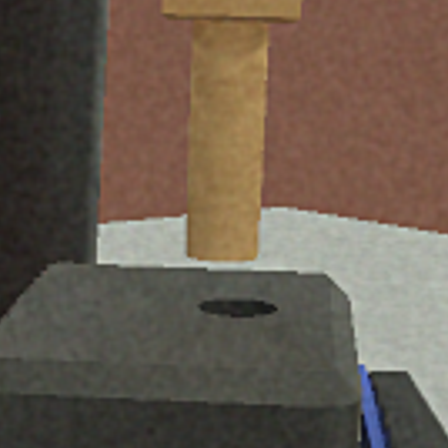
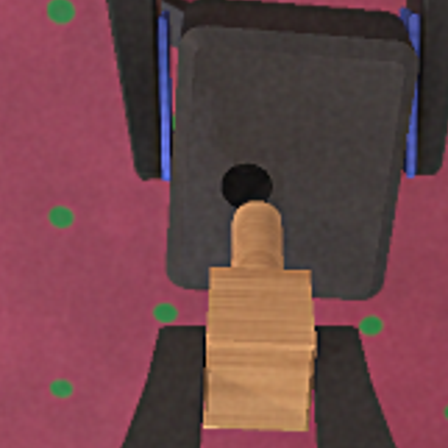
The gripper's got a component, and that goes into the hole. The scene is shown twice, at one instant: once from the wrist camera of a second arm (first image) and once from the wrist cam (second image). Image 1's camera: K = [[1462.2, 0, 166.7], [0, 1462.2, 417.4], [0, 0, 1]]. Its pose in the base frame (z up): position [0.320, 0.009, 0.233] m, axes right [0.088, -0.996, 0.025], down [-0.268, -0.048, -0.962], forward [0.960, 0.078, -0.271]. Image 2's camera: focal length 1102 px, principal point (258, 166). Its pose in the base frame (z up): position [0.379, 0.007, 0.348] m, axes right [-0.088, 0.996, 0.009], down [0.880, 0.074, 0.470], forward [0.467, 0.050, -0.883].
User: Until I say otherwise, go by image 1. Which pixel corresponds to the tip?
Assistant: (221, 255)
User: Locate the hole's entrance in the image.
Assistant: (237, 307)
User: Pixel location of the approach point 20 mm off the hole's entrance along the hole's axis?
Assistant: (244, 94)
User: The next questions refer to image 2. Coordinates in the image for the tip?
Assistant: (257, 222)
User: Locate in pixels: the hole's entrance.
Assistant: (246, 186)
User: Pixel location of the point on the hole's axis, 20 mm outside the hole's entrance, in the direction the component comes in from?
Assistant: (247, 255)
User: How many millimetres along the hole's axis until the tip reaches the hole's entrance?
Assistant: 4.3 mm
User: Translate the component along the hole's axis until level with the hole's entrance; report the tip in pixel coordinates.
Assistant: (256, 208)
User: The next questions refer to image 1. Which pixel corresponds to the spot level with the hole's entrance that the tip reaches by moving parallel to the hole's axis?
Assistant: (220, 298)
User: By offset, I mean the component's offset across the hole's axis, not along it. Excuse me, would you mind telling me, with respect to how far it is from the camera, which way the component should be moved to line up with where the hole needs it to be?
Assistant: Nearer the camera
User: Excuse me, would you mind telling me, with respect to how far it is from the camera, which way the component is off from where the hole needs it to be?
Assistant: Too far from the camera
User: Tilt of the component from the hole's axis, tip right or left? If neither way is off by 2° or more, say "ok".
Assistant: ok
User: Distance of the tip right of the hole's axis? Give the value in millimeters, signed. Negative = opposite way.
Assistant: -1.7
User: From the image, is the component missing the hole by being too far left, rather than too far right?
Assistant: Yes
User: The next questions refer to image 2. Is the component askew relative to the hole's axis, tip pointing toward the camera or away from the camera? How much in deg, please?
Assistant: 0°
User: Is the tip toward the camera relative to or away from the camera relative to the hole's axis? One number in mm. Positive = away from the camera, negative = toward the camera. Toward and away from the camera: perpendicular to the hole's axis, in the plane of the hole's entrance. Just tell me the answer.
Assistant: 3.7
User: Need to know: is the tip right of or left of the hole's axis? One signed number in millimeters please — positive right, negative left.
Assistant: 1.5
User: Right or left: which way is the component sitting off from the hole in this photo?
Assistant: right
